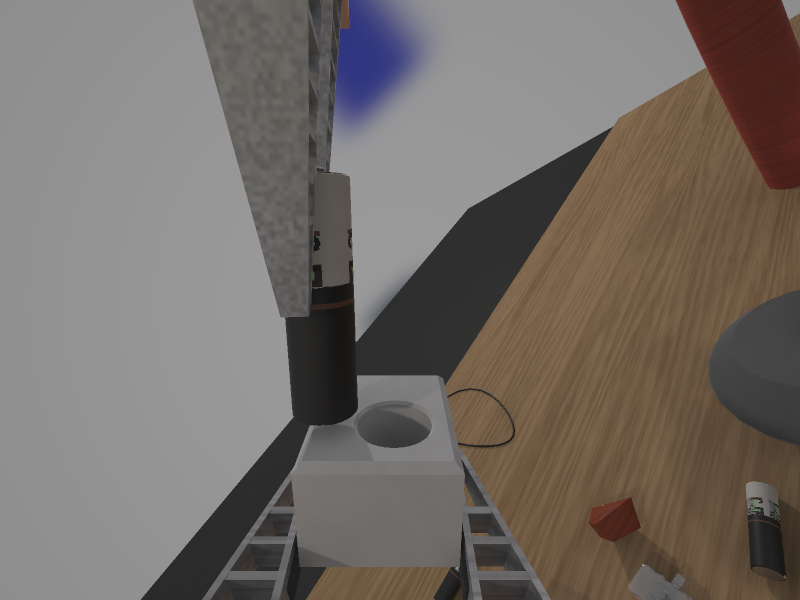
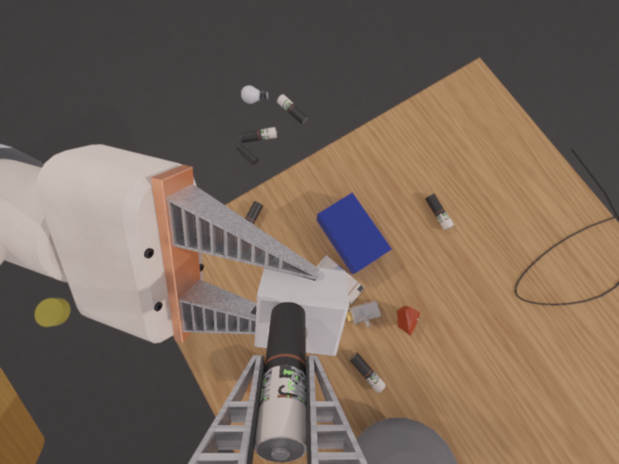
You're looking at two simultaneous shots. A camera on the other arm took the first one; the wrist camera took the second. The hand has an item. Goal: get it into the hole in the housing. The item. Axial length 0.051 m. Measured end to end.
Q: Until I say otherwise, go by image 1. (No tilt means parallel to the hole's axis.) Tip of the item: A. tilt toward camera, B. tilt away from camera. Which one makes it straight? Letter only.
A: B
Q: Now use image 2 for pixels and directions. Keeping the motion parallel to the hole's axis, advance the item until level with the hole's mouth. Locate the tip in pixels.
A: [289, 307]
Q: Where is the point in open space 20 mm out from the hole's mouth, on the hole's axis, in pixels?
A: [282, 373]
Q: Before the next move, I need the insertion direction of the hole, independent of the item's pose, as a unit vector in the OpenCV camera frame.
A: [0.04, -0.50, 0.86]
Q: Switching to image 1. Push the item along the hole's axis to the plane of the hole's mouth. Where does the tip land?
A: [326, 423]
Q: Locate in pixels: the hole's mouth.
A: [394, 421]
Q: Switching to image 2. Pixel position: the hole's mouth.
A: [287, 332]
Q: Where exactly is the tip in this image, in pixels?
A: [288, 314]
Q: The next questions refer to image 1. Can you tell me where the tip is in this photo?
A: [325, 409]
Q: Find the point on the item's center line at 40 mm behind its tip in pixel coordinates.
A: [315, 227]
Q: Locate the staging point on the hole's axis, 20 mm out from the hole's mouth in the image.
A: [394, 339]
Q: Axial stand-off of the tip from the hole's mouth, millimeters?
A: 4 mm
